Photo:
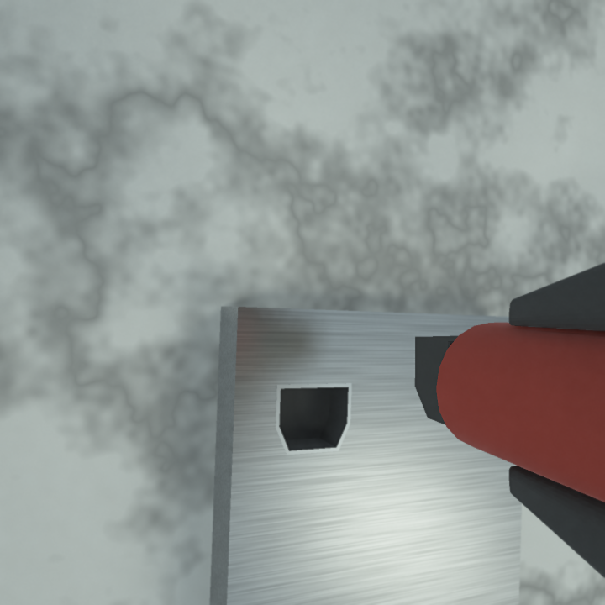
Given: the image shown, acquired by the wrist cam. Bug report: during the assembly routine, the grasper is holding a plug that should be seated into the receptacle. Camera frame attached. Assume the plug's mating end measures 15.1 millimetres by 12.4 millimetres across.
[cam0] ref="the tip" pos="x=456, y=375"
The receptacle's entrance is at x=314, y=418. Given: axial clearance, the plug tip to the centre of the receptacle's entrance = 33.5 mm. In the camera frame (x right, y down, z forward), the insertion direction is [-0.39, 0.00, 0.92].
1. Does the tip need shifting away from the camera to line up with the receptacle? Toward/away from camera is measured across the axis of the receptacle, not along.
No
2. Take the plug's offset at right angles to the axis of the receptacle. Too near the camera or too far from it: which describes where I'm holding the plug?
Too far from it.
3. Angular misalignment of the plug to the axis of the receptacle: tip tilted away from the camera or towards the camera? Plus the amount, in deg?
Away, 2.7°
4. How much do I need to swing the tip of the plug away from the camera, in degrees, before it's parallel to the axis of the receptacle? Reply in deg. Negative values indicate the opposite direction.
-2.7
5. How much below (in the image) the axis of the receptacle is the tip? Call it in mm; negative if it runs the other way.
-14.8
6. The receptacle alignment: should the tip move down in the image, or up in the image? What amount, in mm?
Down, 14.8 mm
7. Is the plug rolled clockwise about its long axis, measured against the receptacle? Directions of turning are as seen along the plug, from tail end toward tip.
No
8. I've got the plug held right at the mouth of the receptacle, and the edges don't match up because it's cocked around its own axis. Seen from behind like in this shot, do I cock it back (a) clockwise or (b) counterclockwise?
a
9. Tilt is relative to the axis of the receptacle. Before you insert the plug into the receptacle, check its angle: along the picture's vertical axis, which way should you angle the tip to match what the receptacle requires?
Down
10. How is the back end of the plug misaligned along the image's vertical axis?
Tilted down
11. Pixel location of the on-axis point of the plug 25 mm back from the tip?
x=592, y=407
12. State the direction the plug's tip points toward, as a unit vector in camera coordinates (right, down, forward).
[-0.34, -0.02, 0.94]
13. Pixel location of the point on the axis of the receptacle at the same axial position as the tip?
x=407, y=463
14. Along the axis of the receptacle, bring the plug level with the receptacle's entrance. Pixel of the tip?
x=352, y=355
